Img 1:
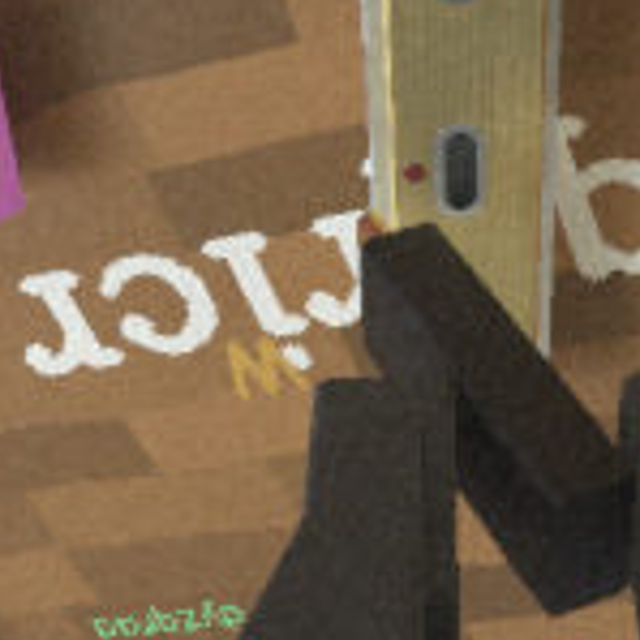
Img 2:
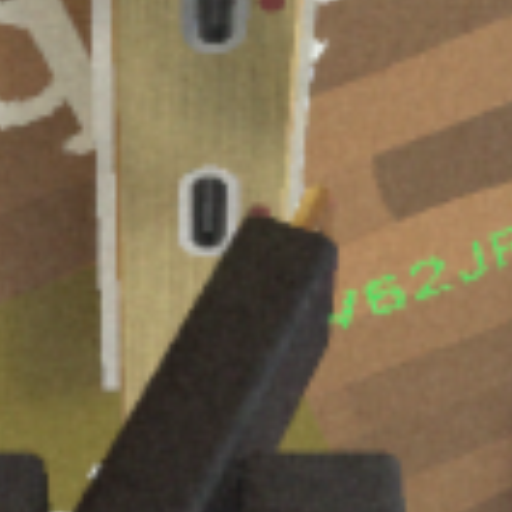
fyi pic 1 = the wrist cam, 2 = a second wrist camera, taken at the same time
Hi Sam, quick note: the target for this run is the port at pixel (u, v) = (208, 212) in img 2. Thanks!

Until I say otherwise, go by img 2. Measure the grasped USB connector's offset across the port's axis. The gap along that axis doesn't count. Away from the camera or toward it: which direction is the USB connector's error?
Toward the camera.
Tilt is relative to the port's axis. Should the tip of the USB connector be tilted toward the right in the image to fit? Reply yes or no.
no
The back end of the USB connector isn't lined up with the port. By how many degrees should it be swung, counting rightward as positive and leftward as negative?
+24°
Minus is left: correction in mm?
-9.2 mm
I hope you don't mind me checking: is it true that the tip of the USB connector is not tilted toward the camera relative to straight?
Yes
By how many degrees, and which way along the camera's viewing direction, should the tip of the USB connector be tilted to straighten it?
2° toward the camera
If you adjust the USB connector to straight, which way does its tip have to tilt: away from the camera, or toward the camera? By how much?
Toward the camera, 2 degrees
